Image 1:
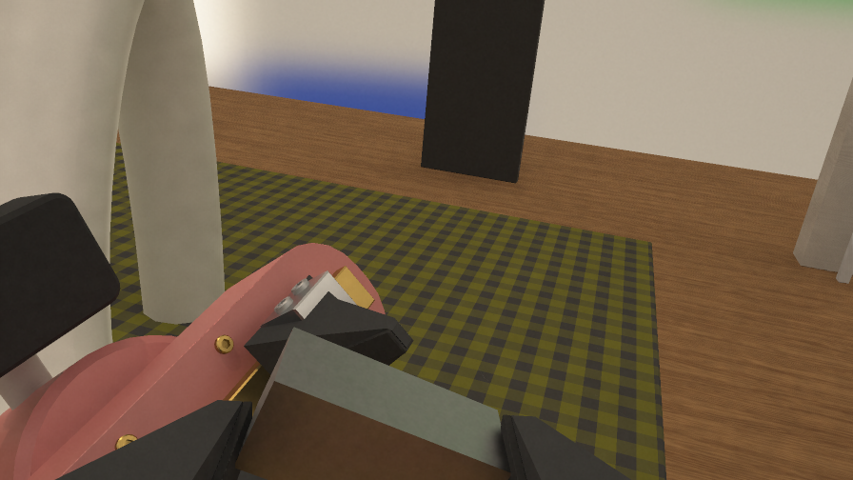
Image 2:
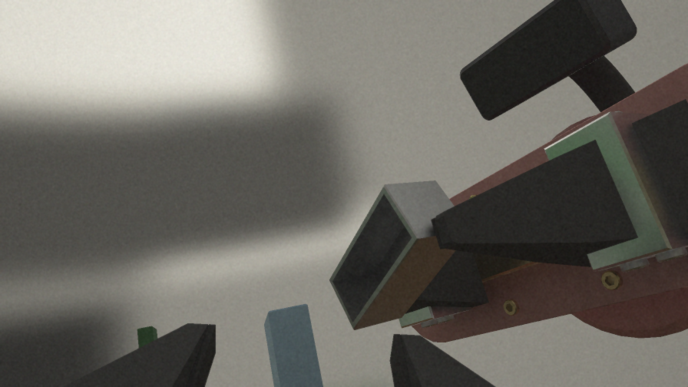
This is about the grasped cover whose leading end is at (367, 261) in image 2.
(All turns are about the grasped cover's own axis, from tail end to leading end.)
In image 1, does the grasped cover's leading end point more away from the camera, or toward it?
Away
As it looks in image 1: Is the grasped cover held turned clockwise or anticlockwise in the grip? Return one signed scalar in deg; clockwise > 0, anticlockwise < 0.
21.4
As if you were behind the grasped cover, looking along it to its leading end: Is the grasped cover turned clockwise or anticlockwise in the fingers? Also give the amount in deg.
Clockwise, 21.4°
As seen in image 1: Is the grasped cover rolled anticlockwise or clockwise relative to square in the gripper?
Clockwise
